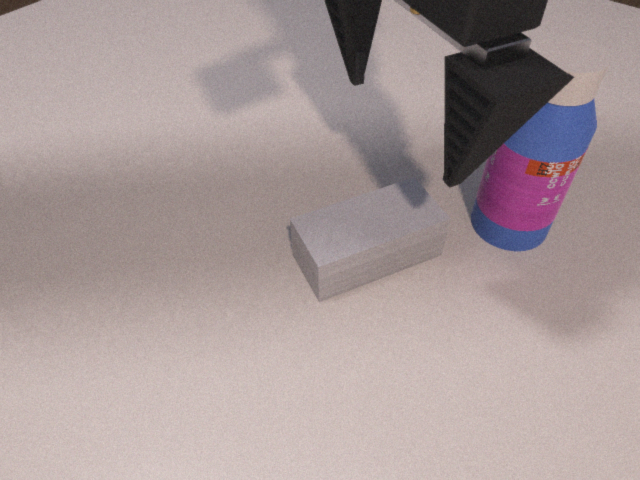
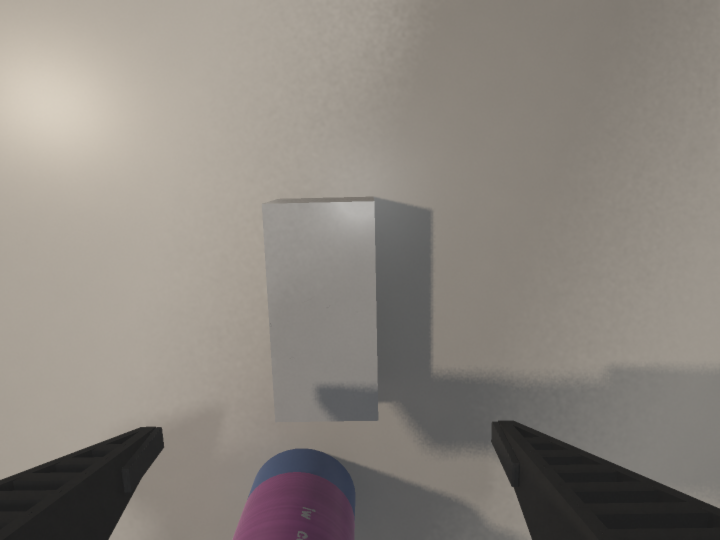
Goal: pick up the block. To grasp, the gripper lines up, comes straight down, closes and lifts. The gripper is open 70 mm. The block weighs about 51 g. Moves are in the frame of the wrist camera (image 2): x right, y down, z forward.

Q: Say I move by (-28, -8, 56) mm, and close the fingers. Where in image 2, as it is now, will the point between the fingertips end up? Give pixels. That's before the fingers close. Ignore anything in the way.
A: (253, 354)

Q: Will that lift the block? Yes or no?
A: No

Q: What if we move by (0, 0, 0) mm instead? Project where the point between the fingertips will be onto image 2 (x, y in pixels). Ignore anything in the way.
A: (326, 435)
